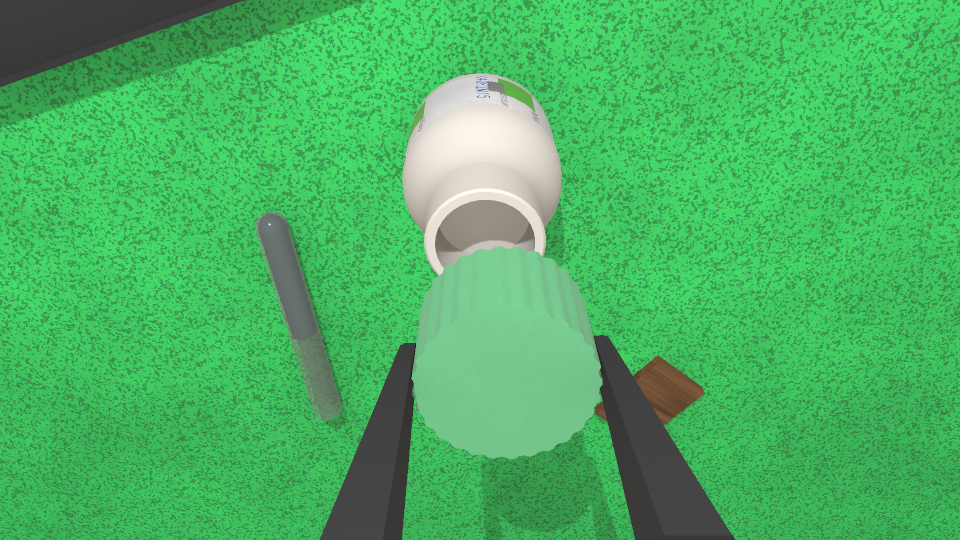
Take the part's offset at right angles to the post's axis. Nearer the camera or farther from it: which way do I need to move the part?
Nearer the camera.
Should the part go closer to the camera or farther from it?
Closer
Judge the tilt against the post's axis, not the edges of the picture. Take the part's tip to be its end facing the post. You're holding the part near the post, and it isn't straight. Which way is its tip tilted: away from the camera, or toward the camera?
away
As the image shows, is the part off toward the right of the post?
Yes
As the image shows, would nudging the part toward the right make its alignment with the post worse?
Yes
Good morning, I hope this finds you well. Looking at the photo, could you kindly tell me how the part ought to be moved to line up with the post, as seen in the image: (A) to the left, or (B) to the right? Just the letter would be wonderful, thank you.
A
